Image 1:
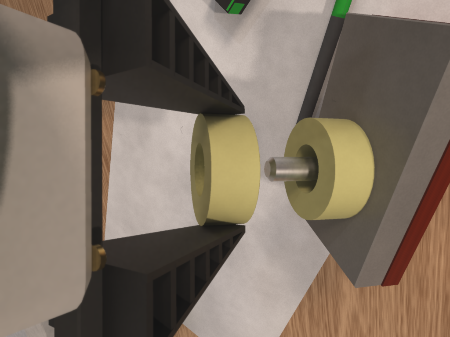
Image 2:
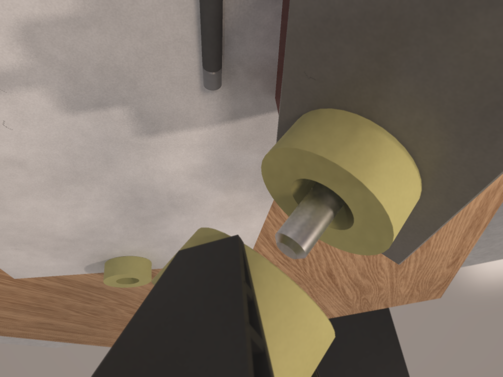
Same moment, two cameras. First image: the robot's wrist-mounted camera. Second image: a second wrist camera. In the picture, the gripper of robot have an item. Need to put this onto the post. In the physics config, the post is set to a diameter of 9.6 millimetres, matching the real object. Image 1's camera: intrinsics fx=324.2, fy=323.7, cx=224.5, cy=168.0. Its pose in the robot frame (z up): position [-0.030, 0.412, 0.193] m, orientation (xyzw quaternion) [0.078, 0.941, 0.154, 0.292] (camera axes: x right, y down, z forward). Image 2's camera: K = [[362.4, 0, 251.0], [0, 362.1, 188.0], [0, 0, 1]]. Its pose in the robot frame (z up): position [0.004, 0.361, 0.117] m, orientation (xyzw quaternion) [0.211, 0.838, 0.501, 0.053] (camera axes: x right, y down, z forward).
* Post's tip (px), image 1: (267, 169)
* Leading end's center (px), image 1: (240, 169)
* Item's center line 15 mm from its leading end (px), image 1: (201, 169)
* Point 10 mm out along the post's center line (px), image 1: (242, 169)
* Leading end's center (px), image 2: (261, 284)
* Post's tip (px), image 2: (286, 250)
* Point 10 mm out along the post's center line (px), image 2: (263, 281)
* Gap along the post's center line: 10.7 mm
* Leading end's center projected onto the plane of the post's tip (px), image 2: (286, 250)
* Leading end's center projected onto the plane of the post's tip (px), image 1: (267, 169)

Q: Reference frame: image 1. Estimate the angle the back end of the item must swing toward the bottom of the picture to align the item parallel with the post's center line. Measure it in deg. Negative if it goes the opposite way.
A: 0
